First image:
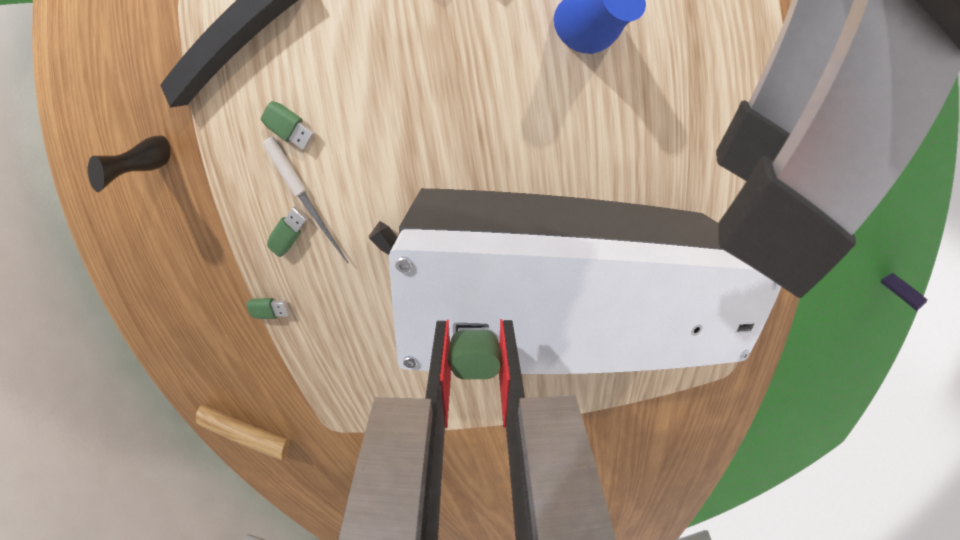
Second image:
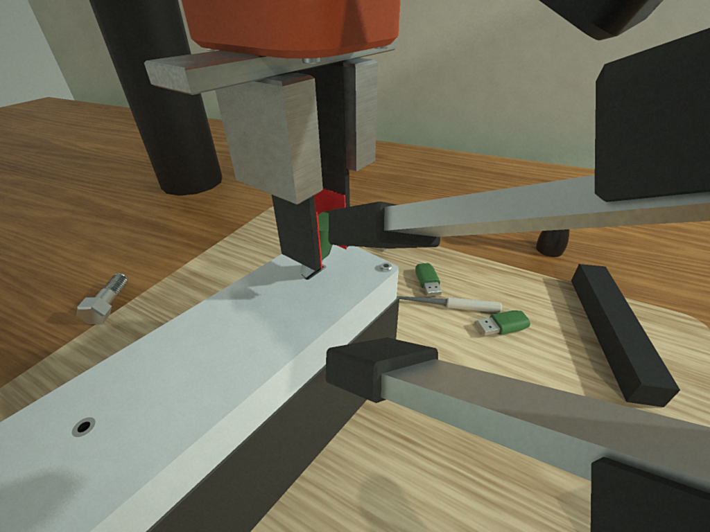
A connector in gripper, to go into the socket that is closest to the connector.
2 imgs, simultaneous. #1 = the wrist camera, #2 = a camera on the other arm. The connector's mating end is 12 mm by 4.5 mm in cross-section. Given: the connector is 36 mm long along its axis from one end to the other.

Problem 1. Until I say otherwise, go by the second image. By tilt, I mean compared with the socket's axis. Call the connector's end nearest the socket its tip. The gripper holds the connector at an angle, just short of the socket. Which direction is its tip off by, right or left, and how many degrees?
Left, 14 degrees
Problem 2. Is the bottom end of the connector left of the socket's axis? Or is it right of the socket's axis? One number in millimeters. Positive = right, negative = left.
-1.0
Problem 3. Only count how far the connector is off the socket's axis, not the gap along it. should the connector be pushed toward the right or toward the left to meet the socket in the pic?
toward the right
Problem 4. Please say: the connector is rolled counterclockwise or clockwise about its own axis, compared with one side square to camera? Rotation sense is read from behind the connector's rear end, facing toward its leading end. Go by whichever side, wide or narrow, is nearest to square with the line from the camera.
clockwise
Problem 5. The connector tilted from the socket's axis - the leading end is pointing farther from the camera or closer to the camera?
farther
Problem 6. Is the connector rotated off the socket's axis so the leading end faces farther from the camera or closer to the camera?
farther
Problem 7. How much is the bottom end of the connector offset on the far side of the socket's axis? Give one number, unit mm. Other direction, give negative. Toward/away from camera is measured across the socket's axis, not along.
-0.6
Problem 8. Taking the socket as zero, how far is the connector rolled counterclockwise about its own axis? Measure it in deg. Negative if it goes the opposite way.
3
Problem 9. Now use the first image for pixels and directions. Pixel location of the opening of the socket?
[470, 329]
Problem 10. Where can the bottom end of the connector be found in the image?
[473, 333]
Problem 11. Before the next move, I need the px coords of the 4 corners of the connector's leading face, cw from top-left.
[458, 327], [488, 327], [488, 338], [458, 338]
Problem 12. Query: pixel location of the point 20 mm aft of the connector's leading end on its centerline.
[474, 349]
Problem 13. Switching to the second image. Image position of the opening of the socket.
[312, 270]
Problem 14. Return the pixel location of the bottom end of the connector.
[310, 268]
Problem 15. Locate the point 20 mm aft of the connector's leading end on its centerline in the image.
[318, 244]
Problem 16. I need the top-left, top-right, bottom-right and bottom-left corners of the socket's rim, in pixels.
[301, 274], [318, 263], [324, 266], [307, 278]
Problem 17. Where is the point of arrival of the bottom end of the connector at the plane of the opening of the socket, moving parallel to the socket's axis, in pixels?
[311, 271]
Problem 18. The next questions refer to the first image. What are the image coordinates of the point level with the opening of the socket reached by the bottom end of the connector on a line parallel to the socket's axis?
[473, 330]
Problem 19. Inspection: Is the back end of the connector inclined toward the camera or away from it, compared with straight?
The back end is inclined 21° toward the camera.
